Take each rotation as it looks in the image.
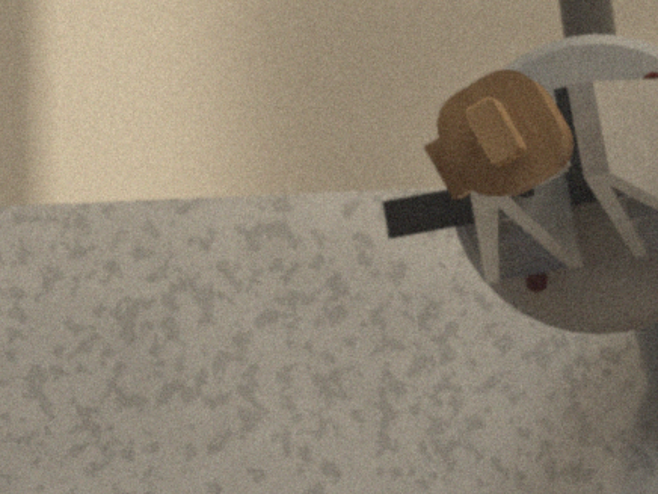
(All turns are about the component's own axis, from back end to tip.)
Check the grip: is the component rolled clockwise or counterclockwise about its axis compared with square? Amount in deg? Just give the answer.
Counterclockwise, 19.5 degrees
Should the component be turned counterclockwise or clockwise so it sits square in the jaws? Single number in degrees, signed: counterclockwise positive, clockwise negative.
-19.5
